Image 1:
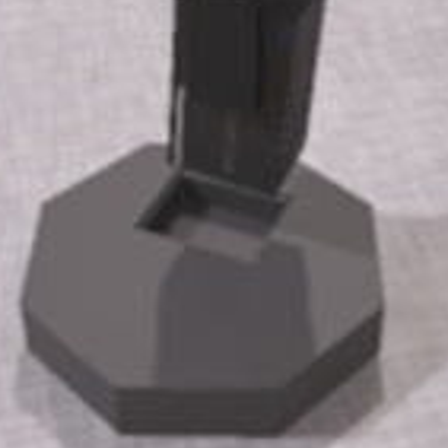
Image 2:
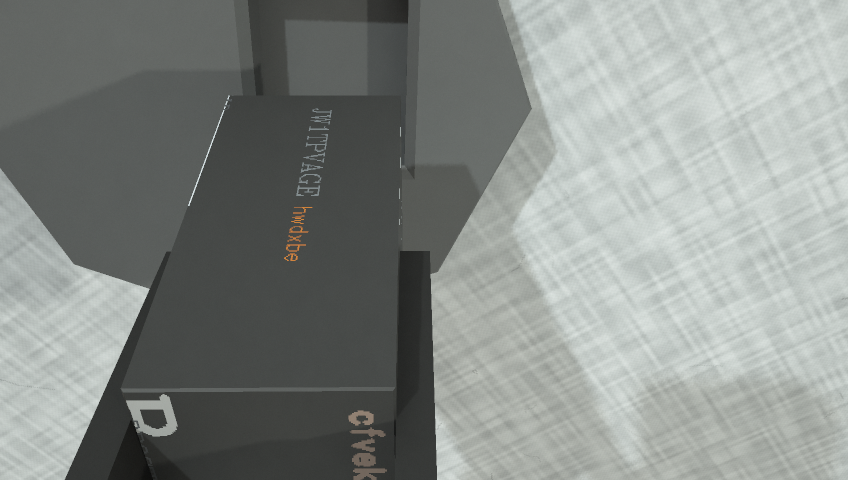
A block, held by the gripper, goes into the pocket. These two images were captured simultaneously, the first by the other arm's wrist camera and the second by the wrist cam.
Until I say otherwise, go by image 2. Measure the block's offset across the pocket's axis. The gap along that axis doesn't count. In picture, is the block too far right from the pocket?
Yes
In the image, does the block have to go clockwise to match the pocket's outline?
Yes.
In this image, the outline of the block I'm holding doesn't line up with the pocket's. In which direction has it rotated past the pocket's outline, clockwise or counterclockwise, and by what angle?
Counterclockwise, 2°.
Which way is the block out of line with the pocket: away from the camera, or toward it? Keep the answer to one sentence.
It is out of line away from the camera.
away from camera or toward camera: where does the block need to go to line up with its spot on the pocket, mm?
toward camera, 7 mm
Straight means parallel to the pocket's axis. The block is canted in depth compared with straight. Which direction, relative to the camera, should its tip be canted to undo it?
Away from the camera
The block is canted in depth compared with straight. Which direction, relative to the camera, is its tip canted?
Toward the camera
